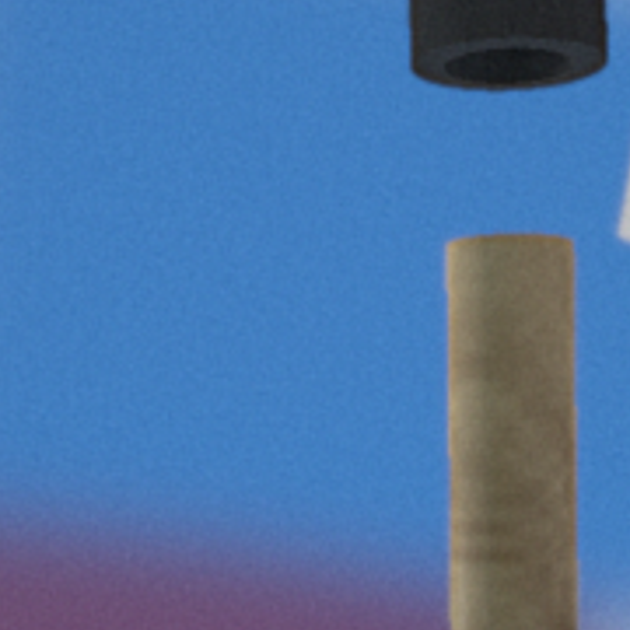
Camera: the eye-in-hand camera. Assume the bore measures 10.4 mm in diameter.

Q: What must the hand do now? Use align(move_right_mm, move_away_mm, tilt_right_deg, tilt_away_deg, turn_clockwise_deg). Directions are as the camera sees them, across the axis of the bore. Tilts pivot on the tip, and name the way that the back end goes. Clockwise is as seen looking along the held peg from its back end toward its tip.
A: align(0.1, 0.0, 0, 0, 0)
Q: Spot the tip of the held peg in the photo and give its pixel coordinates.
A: [510, 243]
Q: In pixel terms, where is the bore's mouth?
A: [508, 66]
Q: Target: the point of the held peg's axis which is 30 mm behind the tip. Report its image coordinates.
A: [514, 619]
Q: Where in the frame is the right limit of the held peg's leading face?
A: [574, 241]
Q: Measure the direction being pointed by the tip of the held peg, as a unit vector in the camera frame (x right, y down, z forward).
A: [-0.01, -1.00, 0.01]
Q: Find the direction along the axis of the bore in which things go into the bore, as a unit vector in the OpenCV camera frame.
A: [-0.01, -1.00, 0.01]
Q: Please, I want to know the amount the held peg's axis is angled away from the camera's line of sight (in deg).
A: 81°
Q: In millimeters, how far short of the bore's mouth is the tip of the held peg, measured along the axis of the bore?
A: 14 mm
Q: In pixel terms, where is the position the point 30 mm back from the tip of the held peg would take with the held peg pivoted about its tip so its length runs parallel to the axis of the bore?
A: [516, 619]
